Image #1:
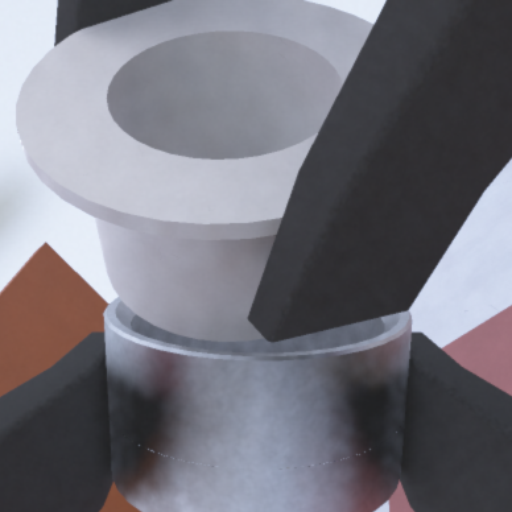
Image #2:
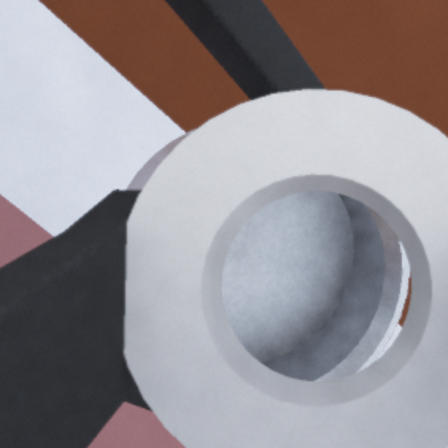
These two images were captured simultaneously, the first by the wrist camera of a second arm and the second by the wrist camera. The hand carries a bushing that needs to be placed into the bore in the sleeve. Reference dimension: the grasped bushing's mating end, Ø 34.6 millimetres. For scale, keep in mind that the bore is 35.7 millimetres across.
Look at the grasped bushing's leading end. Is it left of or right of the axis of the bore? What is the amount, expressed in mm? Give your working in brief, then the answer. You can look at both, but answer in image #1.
Leading end at (232, 245), bore at (258, 306)
Gap along the axis ≈ 9.0 mm
Pushed straight in, it lands at (232, 309)
Its miss has a component of 25.2 px left
Scale that way ≈ 7.13 px/mm
Offset = 25.2 / 7.13 = 3.5 mm
Answer: 3.5 mm left
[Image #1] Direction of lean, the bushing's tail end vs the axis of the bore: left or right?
Left
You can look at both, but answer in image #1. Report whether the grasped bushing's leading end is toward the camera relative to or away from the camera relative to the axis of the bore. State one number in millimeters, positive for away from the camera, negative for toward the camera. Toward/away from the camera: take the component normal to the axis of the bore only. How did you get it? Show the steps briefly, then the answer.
Image #1: leading end at (232, 245), bore at (258, 306)
Image #2: leading end at (316, 285), bore at (285, 289)
Let g be the gap along the axis, d the offset away from image #1's camera, and s the offset to the right in image #1
s ≈ -3.5 mm
In image #1 it looks 8.2 mm out along the axis: 0.96 g + 0.27 d = 8.2
In image #2 it looks 2.9 mm out along the axis: 0.5 g + 0.86 d + 0.12 s = 2.9
Solving: g = 8.9 mm, d = -1.3 mm
Answer: -1.3
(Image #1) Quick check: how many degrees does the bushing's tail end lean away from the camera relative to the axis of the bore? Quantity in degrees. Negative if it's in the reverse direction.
-31
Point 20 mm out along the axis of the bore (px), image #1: (259, 162)
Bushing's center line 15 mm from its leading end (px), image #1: (228, 153)
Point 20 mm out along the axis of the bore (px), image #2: (343, 340)
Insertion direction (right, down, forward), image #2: [-0.40, -0.24, 0.88]
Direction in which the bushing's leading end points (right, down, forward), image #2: [0.01, 0.08, 1.00]
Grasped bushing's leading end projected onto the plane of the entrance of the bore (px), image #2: (292, 265)
